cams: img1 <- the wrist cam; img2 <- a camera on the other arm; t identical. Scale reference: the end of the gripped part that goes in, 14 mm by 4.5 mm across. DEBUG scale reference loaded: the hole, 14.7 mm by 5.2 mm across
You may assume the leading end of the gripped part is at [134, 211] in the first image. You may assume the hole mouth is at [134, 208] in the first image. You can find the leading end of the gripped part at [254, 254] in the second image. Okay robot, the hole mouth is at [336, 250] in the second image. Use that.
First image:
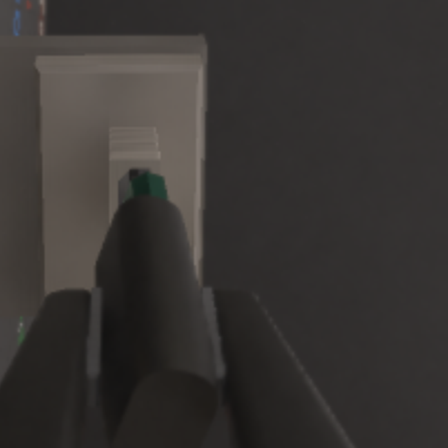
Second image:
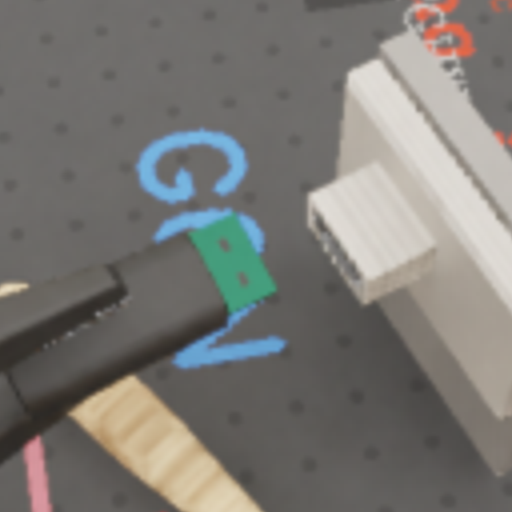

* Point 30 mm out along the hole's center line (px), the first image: [140, 322]
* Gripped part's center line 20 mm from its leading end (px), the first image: [145, 293]
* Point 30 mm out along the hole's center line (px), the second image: [169, 334]
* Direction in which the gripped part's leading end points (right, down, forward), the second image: [0.85, -0.47, 0.25]
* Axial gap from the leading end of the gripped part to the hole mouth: 11.6 mm
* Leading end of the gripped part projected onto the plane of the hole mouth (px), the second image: [317, 223]
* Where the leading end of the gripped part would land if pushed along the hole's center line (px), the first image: [132, 175]
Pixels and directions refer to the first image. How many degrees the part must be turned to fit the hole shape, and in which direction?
19° counterclockwise
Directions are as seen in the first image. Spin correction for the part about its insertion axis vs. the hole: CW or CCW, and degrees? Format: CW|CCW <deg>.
CCW 19
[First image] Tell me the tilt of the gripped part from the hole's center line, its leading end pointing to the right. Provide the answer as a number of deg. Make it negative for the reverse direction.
-3
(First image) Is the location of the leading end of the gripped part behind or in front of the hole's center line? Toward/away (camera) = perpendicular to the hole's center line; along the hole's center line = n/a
In front
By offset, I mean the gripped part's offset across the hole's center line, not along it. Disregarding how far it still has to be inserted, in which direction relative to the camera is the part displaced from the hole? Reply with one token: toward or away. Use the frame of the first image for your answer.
toward
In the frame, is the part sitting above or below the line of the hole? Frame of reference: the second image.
Above
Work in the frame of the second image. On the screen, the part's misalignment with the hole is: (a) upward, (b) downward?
(a) upward
